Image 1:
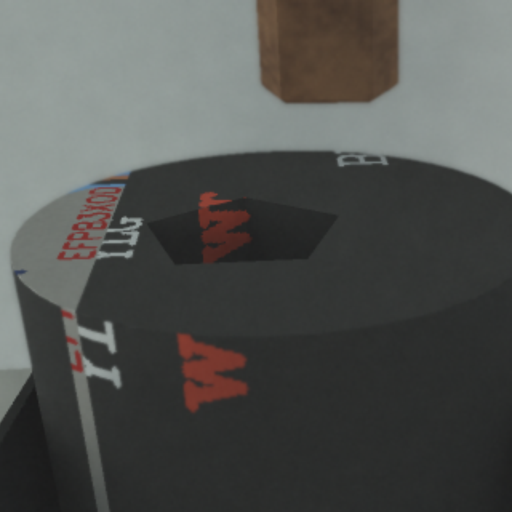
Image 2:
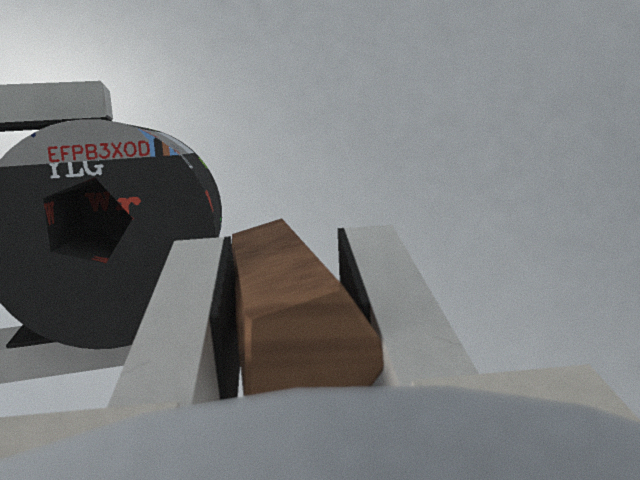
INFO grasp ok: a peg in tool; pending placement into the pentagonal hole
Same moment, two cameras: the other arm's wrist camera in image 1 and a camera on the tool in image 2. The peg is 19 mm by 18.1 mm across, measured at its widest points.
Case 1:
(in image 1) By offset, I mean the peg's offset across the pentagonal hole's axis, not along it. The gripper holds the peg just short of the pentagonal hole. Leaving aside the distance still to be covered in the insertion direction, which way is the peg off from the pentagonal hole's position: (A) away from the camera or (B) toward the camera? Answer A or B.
A
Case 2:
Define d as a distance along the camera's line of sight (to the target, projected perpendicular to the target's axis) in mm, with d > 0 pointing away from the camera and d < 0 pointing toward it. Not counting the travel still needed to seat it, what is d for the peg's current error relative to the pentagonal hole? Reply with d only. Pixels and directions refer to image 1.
40.3
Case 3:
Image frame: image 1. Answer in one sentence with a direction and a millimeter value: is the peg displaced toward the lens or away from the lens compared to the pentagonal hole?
It is displaced 40.3 mm away from the lens.
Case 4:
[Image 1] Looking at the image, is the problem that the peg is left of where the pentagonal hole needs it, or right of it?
It's right of it.
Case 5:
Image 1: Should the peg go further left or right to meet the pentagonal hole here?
left
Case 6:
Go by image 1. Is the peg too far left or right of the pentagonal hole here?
right
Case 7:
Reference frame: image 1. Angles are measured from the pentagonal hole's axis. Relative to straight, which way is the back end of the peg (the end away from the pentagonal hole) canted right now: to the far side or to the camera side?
Far side
